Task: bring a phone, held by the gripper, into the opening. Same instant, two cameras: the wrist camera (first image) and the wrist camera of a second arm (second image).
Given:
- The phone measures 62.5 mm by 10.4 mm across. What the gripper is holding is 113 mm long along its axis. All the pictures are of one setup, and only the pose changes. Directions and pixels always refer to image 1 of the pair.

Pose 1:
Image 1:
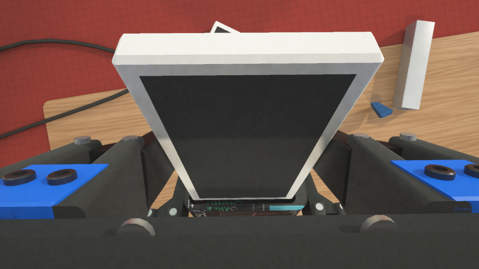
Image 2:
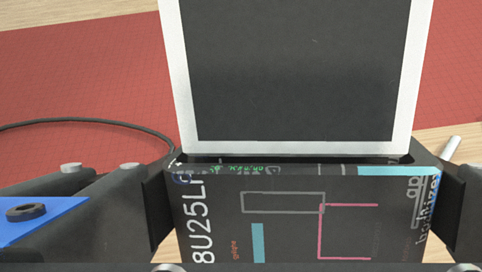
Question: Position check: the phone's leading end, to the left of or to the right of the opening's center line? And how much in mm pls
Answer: 0.0 mm

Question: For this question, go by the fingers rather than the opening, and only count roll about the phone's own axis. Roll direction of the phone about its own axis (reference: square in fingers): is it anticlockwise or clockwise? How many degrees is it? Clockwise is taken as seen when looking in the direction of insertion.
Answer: 0.0°

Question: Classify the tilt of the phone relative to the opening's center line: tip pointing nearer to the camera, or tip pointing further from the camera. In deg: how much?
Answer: 0.0°
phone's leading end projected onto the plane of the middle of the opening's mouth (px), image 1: (242, 192)
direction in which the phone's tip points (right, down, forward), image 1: [0.00, 0.51, 0.86]

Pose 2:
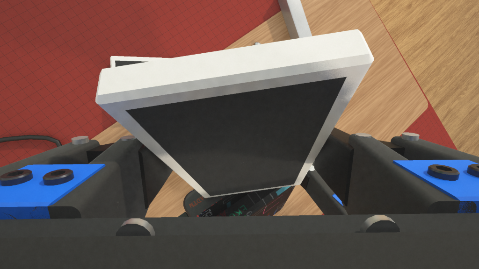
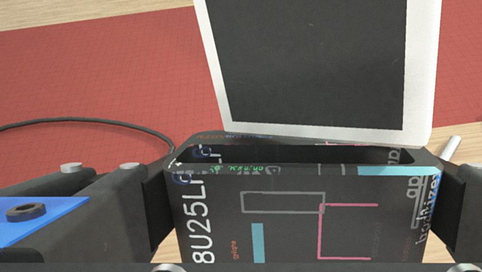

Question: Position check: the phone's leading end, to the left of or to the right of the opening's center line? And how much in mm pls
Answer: right, 1.9 mm

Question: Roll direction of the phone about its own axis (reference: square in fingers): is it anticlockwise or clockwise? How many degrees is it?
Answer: anticlockwise, 6.2°

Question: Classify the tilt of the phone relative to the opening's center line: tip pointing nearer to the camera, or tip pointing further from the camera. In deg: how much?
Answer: further, 6.3°
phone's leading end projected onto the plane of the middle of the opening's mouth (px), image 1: (250, 186)
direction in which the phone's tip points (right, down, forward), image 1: [0.09, 0.43, 0.90]

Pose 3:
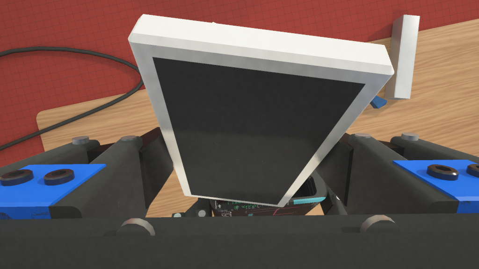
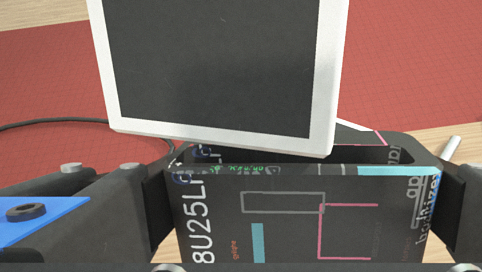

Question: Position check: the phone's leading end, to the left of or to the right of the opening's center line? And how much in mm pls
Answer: left, 18.8 mm

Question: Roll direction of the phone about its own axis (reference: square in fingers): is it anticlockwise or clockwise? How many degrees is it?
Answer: clockwise, 6.2°

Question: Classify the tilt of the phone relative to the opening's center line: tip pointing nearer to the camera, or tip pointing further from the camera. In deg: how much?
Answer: nearer, 2.8°
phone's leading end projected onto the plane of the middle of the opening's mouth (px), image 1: (234, 196)
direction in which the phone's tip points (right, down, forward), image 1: [-0.08, 0.53, 0.84]

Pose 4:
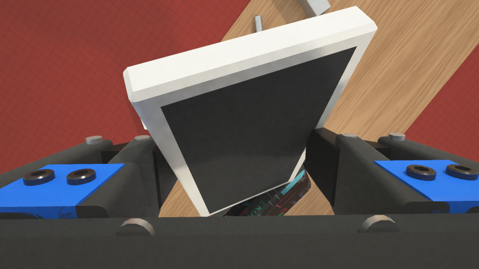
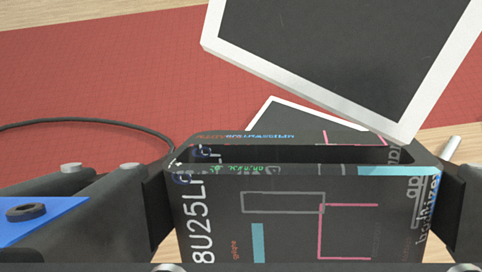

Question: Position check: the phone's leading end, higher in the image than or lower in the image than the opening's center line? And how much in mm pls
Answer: higher, 3.2 mm

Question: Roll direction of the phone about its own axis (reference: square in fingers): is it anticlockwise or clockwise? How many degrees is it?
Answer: anticlockwise, 21.8°

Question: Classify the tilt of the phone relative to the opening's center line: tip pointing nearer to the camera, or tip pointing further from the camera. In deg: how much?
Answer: further, 14.8°
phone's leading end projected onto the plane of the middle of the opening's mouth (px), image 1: (253, 194)
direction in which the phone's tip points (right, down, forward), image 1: [0.00, 0.51, 0.86]

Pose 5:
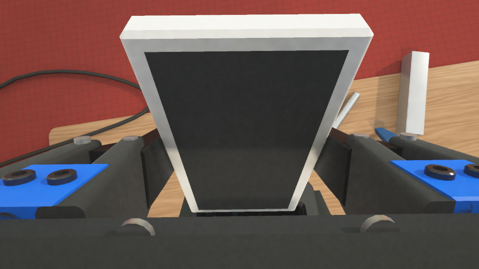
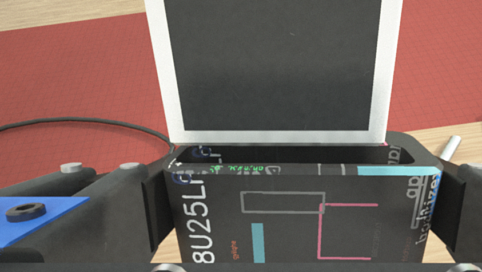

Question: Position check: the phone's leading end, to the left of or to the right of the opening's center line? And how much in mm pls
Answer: left, 5.7 mm

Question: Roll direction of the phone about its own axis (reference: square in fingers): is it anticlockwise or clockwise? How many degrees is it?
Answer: 0.0°

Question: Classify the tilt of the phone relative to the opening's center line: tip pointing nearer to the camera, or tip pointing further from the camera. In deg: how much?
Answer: nearer, 0.1°
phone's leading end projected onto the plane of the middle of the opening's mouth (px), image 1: (242, 205)
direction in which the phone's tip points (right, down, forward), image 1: [0.00, 0.63, 0.77]

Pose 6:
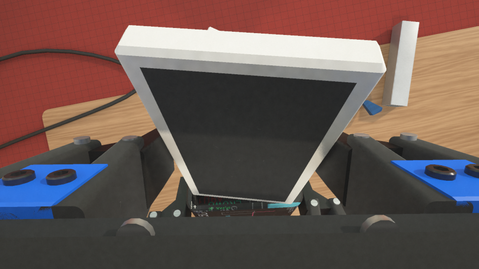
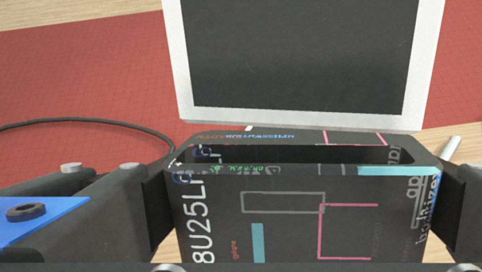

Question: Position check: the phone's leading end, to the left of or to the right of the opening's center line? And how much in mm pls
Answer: right, 0.5 mm

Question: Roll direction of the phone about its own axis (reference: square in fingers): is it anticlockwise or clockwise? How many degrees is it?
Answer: clockwise, 6.3°

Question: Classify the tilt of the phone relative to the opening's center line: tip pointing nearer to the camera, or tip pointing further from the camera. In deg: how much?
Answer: nearer, 0.2°
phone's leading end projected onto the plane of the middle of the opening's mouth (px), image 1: (242, 196)
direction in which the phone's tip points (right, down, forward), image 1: [0.00, 0.51, 0.86]
